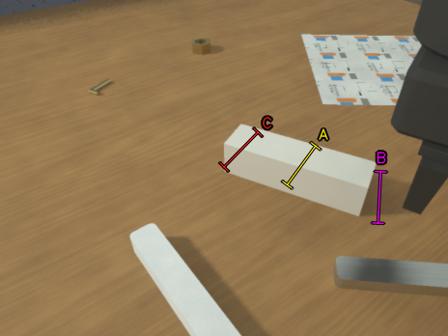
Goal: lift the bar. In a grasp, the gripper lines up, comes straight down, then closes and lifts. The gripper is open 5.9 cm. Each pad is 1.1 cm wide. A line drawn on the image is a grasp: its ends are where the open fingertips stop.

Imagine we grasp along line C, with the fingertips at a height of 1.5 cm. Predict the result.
It's held firmly, and lifts cleanly.
